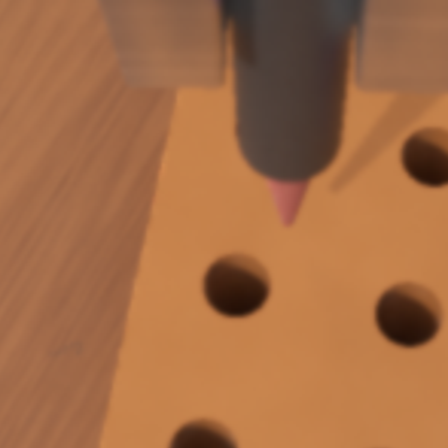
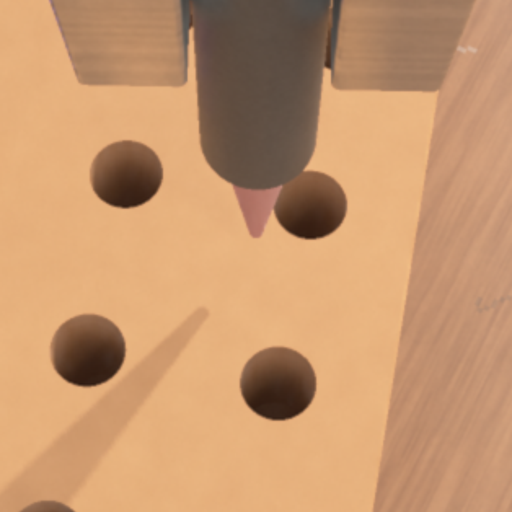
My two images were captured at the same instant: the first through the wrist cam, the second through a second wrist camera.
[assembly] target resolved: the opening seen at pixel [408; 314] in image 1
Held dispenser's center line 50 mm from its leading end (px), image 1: (291, 26)
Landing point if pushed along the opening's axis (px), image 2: (255, 253)

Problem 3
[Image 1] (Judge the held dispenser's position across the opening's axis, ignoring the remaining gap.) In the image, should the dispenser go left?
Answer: No

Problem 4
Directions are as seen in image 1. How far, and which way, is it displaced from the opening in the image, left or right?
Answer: 16.2 mm left

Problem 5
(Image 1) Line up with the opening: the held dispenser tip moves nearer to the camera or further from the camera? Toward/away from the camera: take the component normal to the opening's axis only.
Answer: Nearer
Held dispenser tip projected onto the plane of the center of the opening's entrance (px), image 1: (287, 240)
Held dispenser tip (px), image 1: (287, 220)

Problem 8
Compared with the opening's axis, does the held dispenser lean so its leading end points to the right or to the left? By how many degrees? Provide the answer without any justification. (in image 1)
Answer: 0°
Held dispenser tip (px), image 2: (256, 231)
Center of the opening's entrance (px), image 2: (126, 174)

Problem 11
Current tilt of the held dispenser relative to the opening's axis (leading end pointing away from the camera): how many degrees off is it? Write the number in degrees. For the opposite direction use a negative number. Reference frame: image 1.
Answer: 0
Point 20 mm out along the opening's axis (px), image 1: (424, 262)
